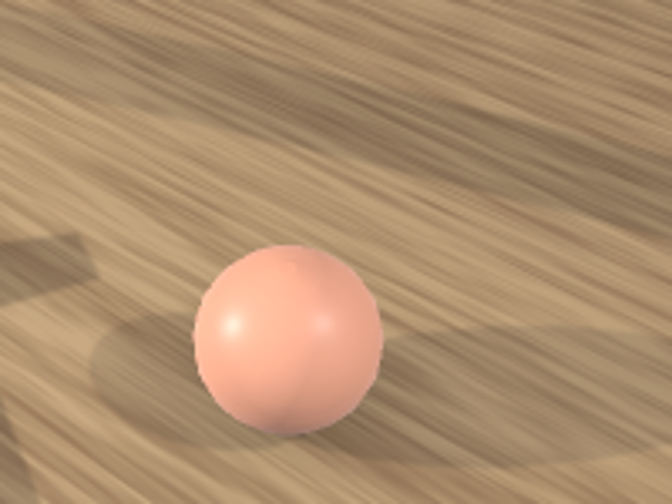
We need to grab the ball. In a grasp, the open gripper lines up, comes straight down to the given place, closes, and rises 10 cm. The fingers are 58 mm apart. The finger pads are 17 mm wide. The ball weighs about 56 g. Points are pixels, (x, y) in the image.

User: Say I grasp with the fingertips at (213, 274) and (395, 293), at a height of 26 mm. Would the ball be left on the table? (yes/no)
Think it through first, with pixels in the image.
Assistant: Way in: clear.
The fingers overlap it by 22 mm from their tips.
They meet a corner or a slope.
That's too steep for friction to hold.
Answer: yes
